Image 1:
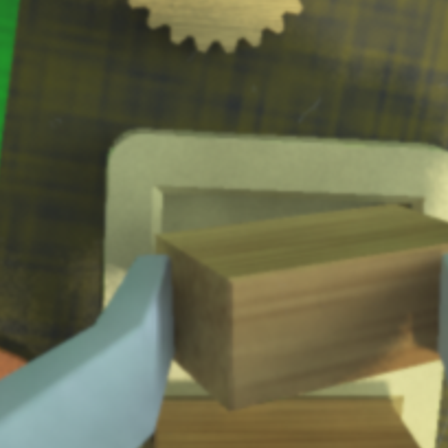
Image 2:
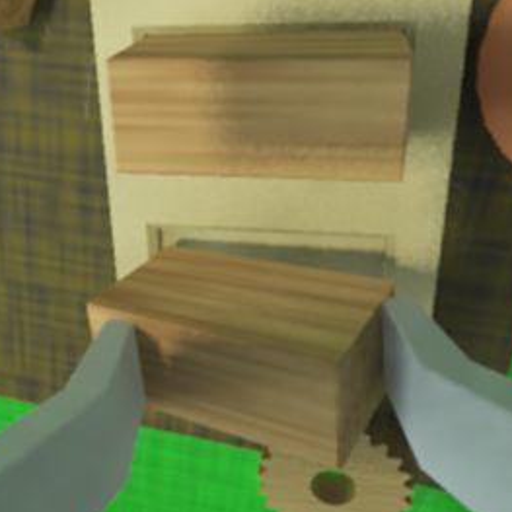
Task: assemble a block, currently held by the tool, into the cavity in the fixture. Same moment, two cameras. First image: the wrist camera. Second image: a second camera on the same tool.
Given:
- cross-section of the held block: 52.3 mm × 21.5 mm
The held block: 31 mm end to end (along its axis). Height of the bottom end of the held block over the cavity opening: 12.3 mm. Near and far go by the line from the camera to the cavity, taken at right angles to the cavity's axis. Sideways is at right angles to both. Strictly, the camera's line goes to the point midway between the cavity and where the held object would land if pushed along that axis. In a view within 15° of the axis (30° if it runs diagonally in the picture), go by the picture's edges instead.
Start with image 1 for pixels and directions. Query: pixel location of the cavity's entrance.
(288,252)
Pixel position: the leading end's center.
(282,270)
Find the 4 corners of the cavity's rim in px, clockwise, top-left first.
(162,195), (414,205), (404,306), (158,301)
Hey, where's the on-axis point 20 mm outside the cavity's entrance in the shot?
(305,279)
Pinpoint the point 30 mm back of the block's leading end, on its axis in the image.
(369,317)
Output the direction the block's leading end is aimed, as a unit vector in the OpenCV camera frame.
[-0.49, -0.20, 0.85]
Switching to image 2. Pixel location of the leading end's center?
(274,305)
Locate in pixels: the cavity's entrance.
(265,279)
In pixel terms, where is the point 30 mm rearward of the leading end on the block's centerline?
(204,378)
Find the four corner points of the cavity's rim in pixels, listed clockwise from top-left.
(154,230), (387,242), (379,329), (159,311)
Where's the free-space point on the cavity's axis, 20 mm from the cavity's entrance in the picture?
(255,324)
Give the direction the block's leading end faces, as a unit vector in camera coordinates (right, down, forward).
[0.54, -0.37, 0.75]
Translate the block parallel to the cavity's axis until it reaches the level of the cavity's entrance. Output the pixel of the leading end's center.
(279,278)
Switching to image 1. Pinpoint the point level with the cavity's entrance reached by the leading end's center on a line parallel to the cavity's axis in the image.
(272,254)
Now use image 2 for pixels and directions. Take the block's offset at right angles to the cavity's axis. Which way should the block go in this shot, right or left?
It should go left.
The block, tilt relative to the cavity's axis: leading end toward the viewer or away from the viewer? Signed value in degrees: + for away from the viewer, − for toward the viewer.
-4
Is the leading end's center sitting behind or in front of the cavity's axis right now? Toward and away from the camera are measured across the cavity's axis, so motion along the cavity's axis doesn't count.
in front
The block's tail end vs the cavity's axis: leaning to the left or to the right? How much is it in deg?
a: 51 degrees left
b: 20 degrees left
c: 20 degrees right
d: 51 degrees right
b
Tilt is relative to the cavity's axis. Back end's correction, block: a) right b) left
a
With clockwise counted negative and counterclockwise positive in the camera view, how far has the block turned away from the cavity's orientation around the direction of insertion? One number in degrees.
+4°
